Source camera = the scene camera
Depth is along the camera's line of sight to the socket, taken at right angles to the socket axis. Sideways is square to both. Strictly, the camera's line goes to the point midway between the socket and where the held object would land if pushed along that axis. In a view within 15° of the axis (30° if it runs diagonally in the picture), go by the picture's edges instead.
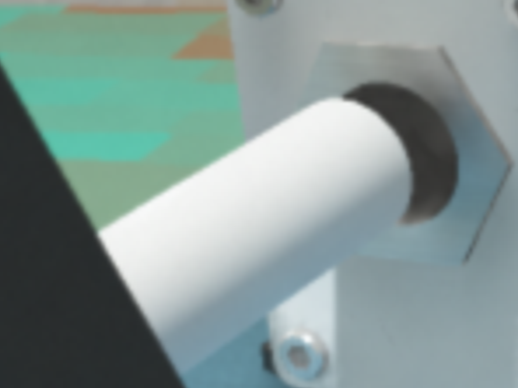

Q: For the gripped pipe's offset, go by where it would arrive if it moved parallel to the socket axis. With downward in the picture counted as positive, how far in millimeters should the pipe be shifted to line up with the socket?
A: +1.4 mm
